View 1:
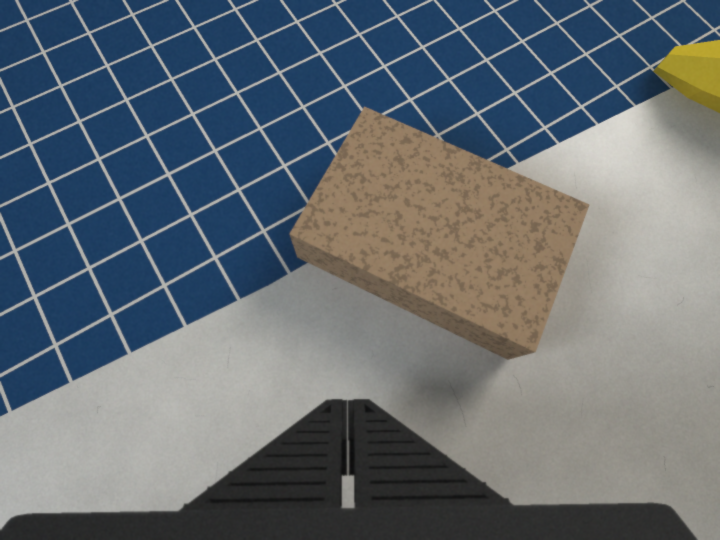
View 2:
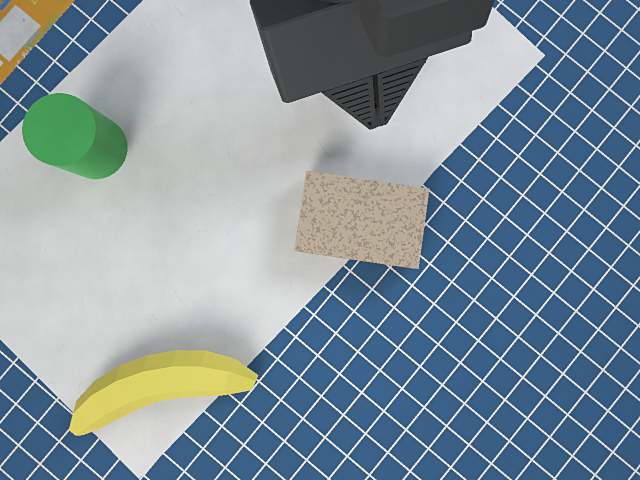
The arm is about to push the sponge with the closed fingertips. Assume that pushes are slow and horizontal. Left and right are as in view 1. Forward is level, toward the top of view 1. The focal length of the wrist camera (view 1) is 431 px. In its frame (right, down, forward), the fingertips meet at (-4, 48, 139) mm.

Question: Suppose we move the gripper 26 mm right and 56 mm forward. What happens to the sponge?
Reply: It slides along with almost no turn.
